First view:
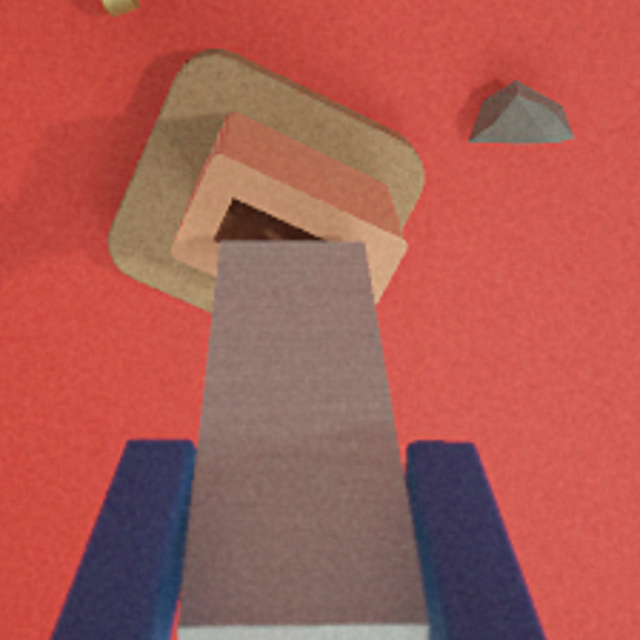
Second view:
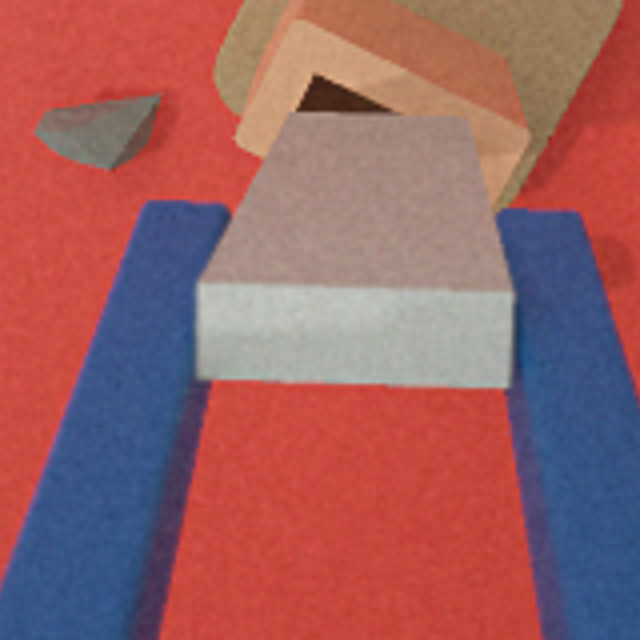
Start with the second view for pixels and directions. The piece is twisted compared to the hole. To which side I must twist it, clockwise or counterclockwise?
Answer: Clockwise
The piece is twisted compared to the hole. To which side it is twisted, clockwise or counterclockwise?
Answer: Counterclockwise
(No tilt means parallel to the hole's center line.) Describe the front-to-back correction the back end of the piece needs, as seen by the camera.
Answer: Leaning away from the camera
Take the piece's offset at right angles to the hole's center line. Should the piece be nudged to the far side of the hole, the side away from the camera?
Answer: Yes
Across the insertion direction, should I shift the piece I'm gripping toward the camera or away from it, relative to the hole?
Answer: I should shift it away from the camera.
